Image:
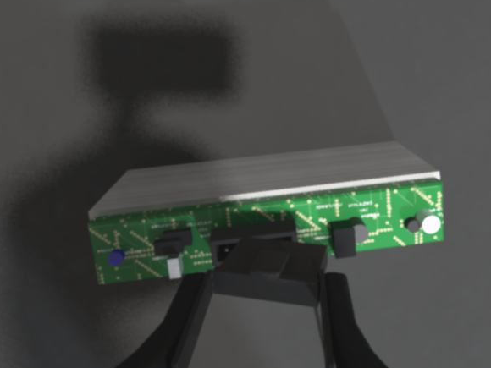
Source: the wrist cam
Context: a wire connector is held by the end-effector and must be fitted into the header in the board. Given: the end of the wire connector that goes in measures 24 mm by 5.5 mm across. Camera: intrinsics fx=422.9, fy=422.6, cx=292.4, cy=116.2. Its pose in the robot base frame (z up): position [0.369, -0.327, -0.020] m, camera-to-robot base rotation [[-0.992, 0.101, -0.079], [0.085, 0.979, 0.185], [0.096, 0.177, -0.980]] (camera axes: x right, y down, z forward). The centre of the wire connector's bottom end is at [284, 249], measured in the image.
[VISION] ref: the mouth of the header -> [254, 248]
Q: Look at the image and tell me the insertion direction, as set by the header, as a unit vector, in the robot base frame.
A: [0.00, 0.00, -1.00]
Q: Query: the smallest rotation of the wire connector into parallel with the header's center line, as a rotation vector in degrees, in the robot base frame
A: [-1, -19, 0]
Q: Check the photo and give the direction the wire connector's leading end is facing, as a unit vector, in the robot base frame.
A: [-0.32, 0.02, -0.95]
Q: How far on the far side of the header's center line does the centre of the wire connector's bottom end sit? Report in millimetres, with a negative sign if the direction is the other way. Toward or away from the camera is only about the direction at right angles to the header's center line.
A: -8.3
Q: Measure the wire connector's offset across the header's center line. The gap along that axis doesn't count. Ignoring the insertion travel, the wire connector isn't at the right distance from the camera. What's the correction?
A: Move it farther from the camera.
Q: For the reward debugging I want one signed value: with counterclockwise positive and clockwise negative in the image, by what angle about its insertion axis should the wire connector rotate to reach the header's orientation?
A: 4°
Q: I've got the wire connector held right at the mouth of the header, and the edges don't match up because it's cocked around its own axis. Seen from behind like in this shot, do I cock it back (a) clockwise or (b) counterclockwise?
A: b
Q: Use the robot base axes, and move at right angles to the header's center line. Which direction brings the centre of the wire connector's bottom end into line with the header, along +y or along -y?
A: +y
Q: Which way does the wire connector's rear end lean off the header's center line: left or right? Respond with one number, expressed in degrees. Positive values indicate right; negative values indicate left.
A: -19
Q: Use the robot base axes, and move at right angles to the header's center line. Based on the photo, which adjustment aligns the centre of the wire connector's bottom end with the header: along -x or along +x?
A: +x
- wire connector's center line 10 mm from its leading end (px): [274, 268]
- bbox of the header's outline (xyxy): [215, 235, 293, 262]
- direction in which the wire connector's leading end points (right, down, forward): [0.23, -0.18, 0.96]
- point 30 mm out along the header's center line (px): [255, 306]
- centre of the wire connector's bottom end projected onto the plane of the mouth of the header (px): [280, 221]
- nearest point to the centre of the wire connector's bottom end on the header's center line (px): [255, 280]
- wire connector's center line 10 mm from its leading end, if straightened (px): [287, 268]
